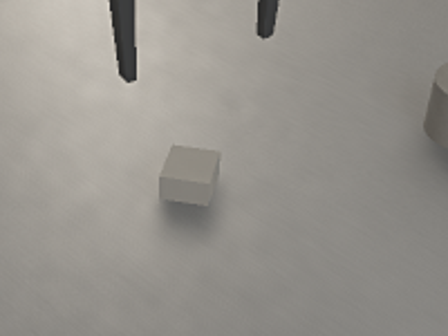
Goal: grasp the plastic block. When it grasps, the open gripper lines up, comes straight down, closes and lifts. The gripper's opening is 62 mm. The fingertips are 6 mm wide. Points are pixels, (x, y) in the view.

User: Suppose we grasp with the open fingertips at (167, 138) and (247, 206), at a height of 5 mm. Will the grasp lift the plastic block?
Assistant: No.
